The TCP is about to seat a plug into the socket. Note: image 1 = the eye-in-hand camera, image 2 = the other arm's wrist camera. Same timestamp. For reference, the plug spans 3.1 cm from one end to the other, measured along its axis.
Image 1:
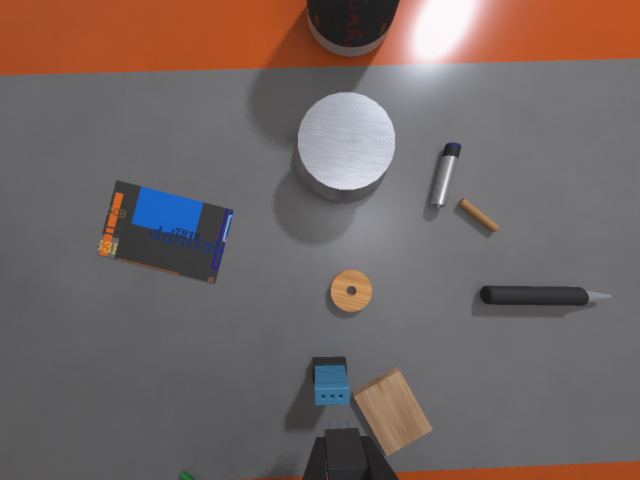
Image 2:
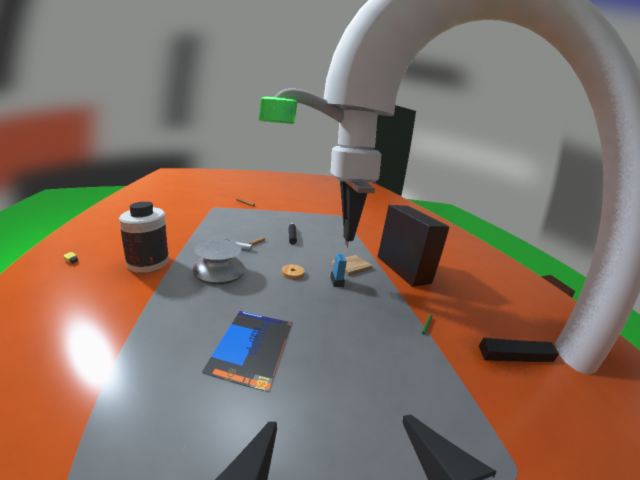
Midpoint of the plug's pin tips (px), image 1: (339, 422)
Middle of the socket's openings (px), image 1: (332, 396)
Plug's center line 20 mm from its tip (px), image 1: (344, 453)
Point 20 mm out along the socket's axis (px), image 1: (334, 422)
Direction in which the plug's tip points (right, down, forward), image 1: [-0.04, 0.04, 1.00]
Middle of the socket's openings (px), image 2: (341, 257)
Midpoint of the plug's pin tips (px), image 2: (346, 246)
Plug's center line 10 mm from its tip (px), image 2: (347, 238)
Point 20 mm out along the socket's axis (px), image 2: (343, 241)
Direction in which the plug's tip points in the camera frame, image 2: [-0.09, 0.93, 0.34]
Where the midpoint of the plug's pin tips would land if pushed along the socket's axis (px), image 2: (344, 256)
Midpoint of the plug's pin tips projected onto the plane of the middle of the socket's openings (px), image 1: (337, 404)
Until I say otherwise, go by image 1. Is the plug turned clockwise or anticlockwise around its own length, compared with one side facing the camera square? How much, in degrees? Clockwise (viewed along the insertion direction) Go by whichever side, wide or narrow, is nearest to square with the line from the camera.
9.0 degrees clockwise
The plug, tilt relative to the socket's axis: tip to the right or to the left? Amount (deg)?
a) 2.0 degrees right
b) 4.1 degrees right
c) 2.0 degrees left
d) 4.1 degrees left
c
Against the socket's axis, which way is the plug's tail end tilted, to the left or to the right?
Right
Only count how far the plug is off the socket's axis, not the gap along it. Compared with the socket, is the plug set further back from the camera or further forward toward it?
Further back
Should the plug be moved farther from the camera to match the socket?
No
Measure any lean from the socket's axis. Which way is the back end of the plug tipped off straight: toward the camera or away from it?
The back end is tipped toward the camera.
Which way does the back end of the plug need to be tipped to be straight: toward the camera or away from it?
The back end needs to be tipped away from the camera.
